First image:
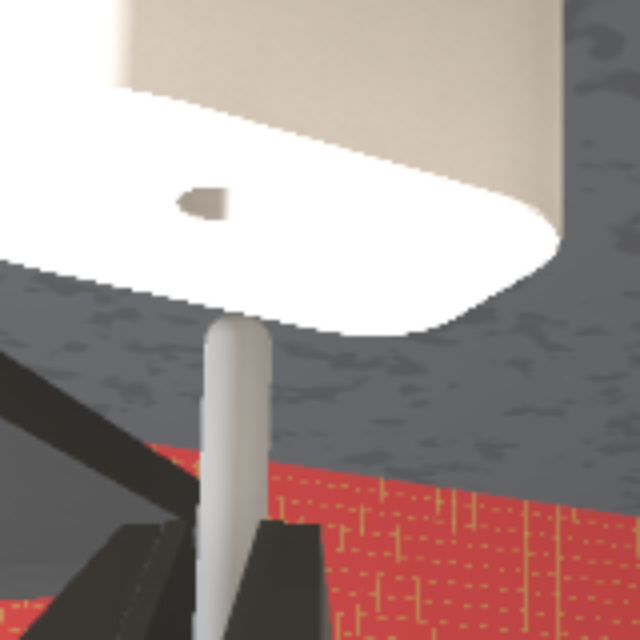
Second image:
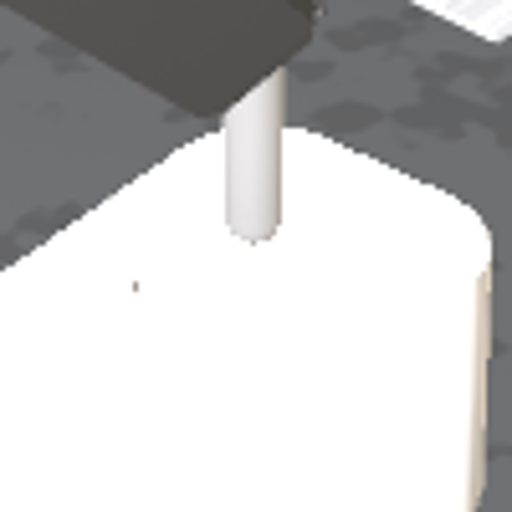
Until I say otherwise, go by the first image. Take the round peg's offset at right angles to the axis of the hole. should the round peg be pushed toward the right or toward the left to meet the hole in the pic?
toward the left

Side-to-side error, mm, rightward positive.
1.8 mm

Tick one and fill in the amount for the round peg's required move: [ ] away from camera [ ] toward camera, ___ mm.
Toward camera, 8.7 mm

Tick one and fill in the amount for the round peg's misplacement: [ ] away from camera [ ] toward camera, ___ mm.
Away from camera, 8.7 mm

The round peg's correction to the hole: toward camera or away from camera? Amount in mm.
Toward camera, 8.7 mm.
